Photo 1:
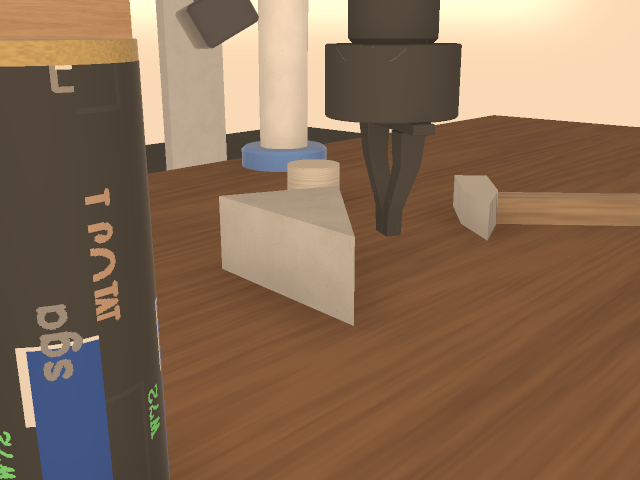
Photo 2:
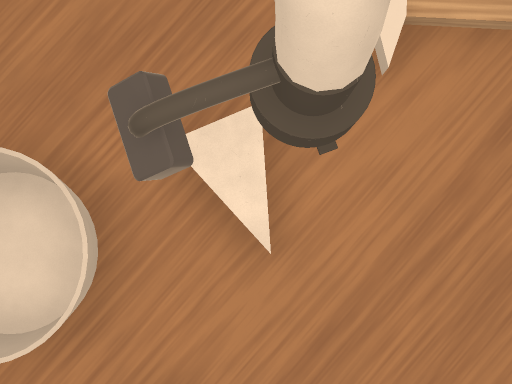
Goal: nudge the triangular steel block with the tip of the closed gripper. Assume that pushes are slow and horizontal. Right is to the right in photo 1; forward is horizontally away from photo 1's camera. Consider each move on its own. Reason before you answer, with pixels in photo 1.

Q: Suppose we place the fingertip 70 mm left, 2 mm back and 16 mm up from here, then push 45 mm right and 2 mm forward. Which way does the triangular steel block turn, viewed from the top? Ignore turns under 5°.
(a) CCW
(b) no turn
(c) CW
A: Center of mass: (301, 242)
Path: (275, 208) to (349, 207)
Looking along the push, its line passes 44 mm left of the center of mass.
Pushing on the left turns it clockwise.
Answer: c

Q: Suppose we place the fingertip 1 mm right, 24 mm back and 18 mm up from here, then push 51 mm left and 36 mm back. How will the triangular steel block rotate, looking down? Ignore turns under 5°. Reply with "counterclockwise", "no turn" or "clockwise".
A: Center of mass: (301, 242)
Path: (393, 215) to (306, 232)
Looking along the push, its line passes 14 mm left of the center of mass.
Pushing on the left turns it clockwise.
Answer: clockwise

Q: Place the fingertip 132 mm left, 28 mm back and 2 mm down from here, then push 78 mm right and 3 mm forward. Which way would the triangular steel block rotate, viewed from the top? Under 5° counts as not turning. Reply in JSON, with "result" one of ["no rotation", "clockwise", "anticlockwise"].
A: Center of mass: (301, 242)
Path: (168, 249) to (301, 247)
Looking along the push, its line passes 20 mm left of the center of mass.
Pushing on the left turns it clockwise.
Answer: {"result": "clockwise"}
